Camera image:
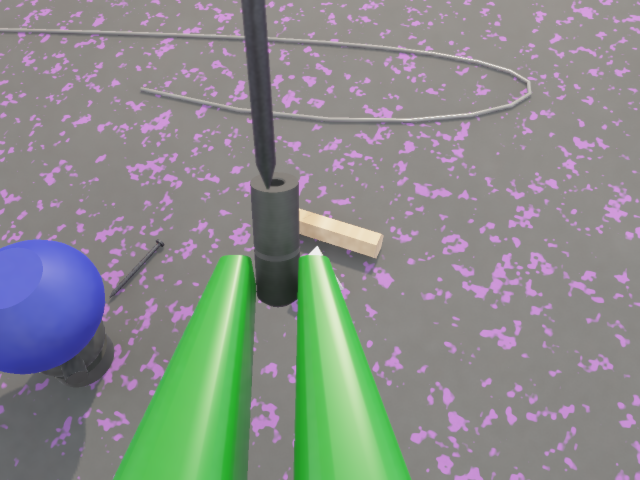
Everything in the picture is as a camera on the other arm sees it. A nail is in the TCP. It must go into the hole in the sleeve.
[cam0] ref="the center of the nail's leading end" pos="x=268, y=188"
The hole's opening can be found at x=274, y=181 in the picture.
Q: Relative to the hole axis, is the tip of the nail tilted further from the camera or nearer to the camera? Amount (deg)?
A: 8 deg further
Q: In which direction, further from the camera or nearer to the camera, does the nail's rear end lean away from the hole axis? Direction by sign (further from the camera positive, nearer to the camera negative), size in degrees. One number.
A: -8
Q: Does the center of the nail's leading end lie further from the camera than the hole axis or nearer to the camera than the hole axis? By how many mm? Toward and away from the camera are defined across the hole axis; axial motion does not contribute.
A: 42.0 mm nearer
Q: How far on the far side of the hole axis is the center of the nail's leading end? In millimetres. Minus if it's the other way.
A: -42.0
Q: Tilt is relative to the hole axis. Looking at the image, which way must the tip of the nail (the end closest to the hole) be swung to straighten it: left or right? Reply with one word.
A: left
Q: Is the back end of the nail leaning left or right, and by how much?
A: Left, 2°
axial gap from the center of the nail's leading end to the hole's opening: 18.4 mm
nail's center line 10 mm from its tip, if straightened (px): x=263, y=86
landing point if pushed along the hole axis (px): x=274, y=338
